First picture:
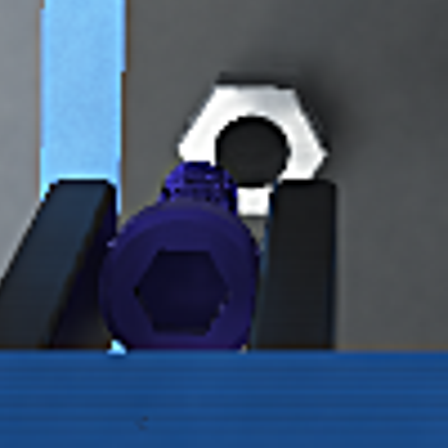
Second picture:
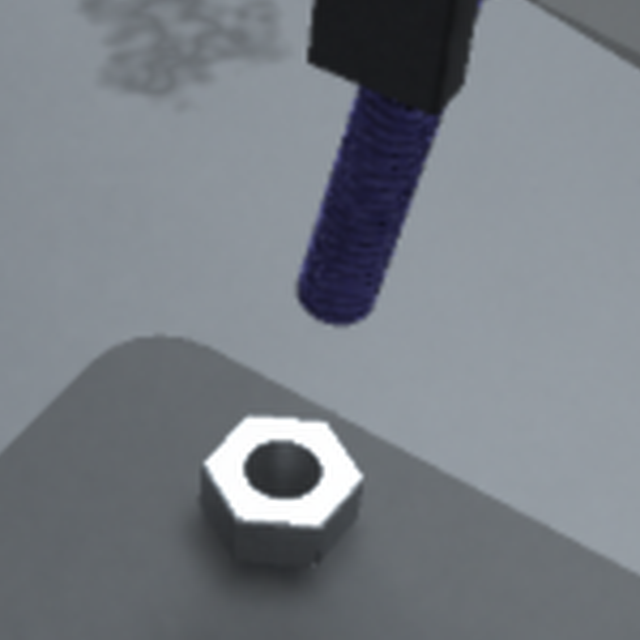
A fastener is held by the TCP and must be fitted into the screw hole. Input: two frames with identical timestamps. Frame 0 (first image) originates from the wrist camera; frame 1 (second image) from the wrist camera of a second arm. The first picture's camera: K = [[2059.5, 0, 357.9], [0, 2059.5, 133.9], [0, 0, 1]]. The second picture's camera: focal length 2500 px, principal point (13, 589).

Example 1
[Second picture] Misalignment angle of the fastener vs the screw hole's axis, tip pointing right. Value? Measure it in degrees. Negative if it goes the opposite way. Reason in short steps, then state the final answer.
Tip at (334, 295)
20 mm back along its center line: (380, 161)
If it were straight, that would be at (355, 139)
The difference has a component of 26.8 px right
At about 11.13 px/mm, that's 26.8 / 11.13 = 2.4 mm
Its rear end leans asin(2.4 / 20) = 7° that way, so its tip points left
Answer: -7
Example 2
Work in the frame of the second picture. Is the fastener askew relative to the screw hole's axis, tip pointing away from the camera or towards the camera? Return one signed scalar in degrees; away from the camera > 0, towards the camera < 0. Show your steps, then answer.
Tip at (334, 295)
20 mm back along its center line: (380, 161)
If it were straight, that would be at (355, 139)
The difference has a component of 16.8 px towards the camera
At about 7.48 px/mm, that's 16.8 / 7.48 = 2.2 mm
Its rear end leans asin(2.2 / 20) = 6° that way, so its tip points away from the camera
Answer: 6
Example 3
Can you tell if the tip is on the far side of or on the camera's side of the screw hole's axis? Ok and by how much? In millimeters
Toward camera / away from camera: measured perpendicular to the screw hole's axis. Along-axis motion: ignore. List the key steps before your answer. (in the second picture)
The second picture: tip at (334, 295), screw hole at (282, 469)
The first picture: tip at (200, 198), screw hole at (251, 152)
Let g be the gap along the axis, d the offset away from the second picture's camera, and s the offset to the right in the second picture
s ≈ 3.0 mm
In the second picture it looks 17.3 mm out along the axis: 0.66 g + 0.75 d - 0.01 s = 17.3
In the first picture it looks -4.2 mm across the axis (right is positive): -0.81 d - 0.59 s = -4.2
Solving: g = 22.8 mm, d = 3.0 mm
Answer: Far side, 3.0 mm
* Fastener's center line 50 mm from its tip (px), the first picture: (183, 284)
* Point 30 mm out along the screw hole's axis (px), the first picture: (236, 233)
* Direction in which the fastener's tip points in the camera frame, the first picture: [-0.05, -0.10, 0.99]
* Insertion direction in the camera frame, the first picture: [0.00, -0.25, 0.97]
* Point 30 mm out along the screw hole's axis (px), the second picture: (307, 262)
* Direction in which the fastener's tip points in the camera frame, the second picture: [-0.09, 0.50, 0.86]
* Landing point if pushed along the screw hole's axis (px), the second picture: (314, 451)
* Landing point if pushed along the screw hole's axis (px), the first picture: (215, 139)
